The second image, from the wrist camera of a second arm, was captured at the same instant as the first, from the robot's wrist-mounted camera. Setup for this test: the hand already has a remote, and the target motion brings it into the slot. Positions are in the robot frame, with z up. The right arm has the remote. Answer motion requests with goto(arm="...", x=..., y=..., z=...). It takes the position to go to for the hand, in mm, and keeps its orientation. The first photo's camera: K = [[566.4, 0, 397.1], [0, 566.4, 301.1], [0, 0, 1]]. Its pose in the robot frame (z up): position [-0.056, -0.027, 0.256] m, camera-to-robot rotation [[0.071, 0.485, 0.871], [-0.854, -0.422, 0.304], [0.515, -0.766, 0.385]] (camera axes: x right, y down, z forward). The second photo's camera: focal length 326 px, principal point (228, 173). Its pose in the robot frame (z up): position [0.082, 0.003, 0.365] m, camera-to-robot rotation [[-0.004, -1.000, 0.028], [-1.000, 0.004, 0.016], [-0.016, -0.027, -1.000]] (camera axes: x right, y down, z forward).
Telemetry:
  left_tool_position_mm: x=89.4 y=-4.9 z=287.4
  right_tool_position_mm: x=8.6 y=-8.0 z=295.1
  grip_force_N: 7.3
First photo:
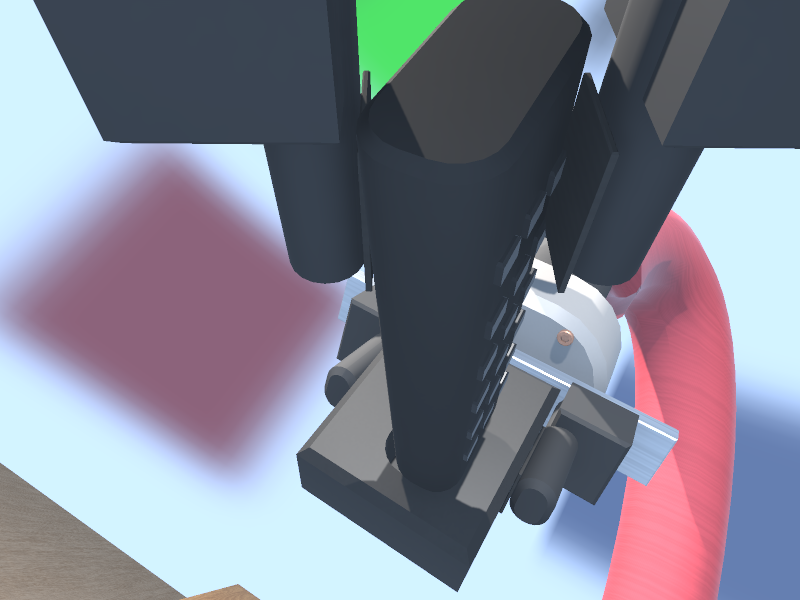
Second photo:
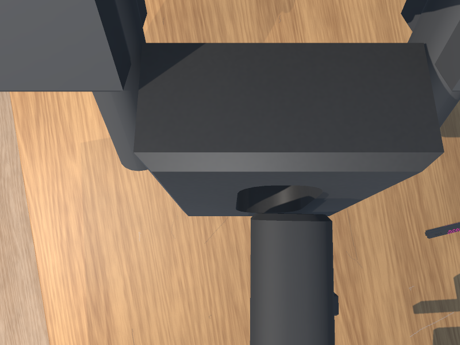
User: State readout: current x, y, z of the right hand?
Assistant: x=8.6 y=-8.0 z=295.1
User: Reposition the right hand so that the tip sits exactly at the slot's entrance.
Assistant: goto(arm="right", x=11.3, y=-5.1, z=296.1)
